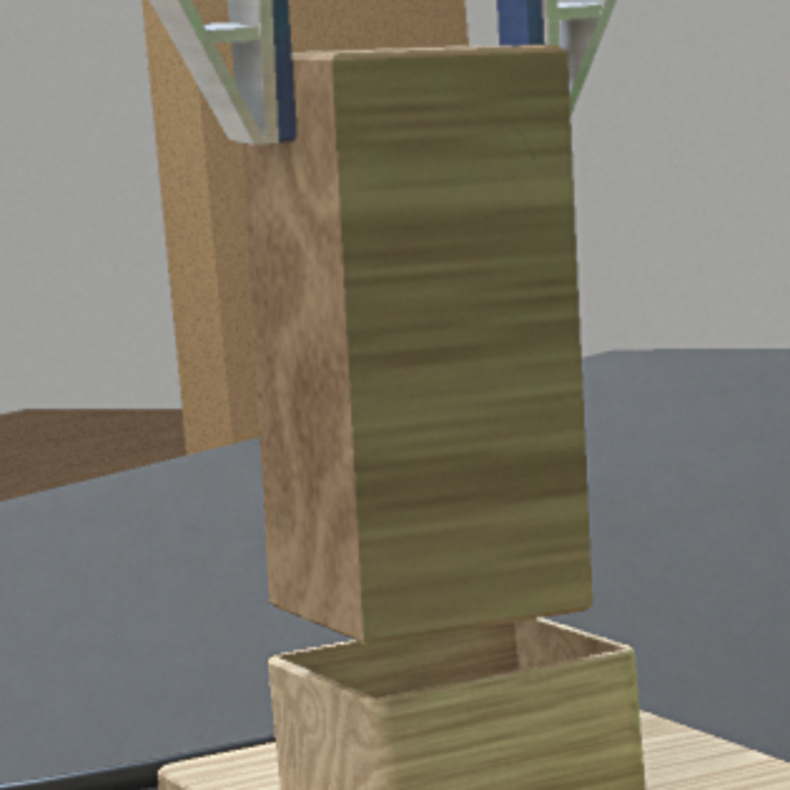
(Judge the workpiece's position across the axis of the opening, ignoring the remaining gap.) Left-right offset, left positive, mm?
2 mm
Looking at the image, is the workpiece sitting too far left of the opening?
Yes
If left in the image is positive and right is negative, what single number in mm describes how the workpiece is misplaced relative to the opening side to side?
+2 mm
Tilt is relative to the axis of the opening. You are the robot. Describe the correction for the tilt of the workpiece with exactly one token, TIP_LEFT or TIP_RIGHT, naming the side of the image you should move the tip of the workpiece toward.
TIP_RIGHT
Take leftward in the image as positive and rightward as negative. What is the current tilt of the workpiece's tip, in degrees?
2.1°
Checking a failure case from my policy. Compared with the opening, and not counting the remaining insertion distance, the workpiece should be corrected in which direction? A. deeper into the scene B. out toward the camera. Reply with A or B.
A
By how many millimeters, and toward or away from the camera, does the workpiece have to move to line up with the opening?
5 mm away from the camera.
